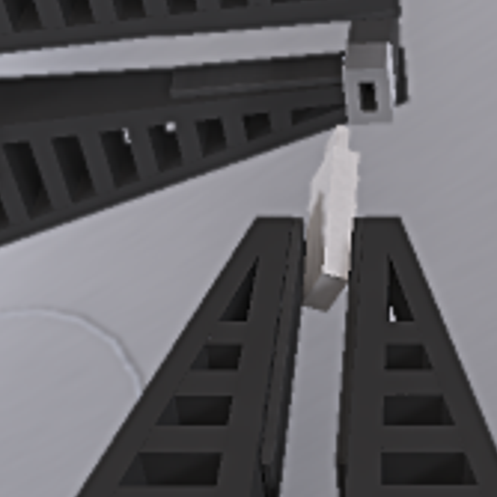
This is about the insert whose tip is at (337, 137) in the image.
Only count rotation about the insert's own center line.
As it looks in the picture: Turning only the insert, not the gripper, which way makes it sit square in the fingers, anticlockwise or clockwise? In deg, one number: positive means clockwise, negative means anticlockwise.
-26
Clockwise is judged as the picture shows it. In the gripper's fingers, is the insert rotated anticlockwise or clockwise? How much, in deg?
Clockwise, 26°
